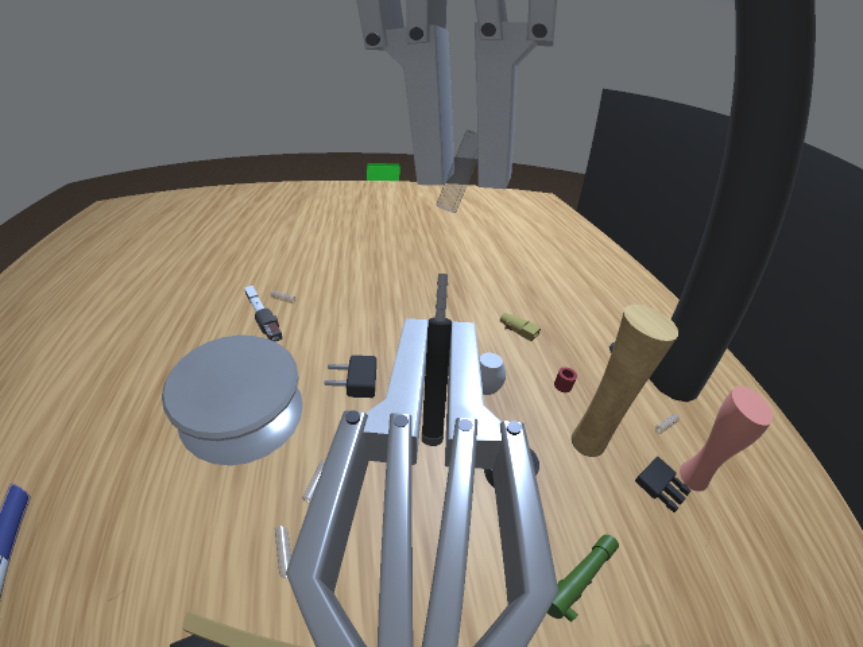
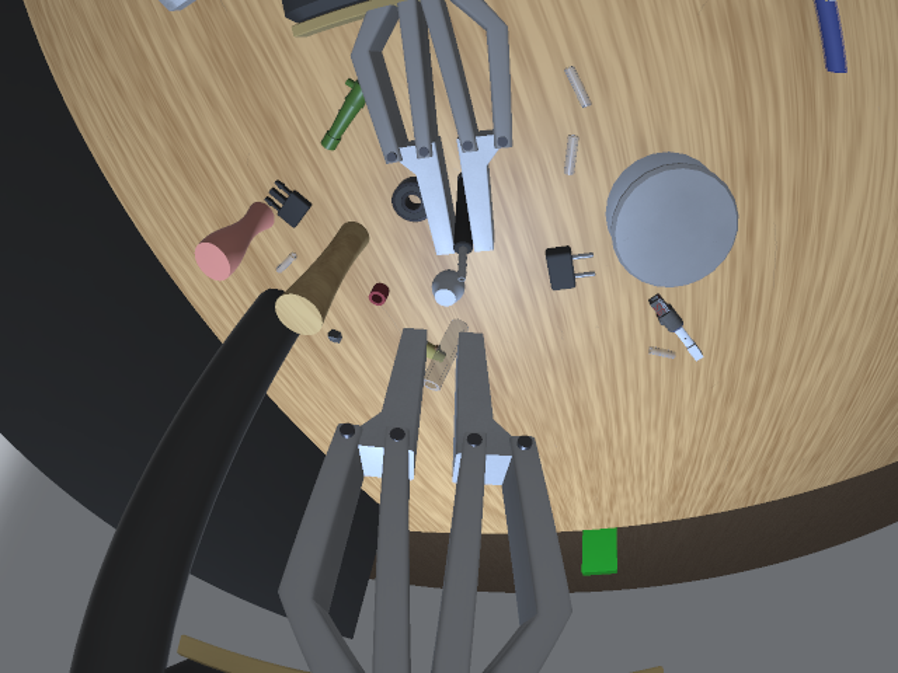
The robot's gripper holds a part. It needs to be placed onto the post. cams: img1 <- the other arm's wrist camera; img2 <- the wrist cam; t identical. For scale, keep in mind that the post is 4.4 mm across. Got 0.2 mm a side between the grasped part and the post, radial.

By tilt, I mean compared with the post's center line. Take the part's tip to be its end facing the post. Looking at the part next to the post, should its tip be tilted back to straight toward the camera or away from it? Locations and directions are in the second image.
Its tip should be tilted back toward the camera.
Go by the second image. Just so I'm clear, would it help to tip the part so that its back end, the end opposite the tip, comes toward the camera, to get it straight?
No
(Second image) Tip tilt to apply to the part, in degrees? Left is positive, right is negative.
+20°
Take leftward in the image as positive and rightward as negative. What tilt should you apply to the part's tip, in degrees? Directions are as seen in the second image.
20°
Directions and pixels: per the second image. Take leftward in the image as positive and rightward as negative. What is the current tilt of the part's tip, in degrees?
-20°
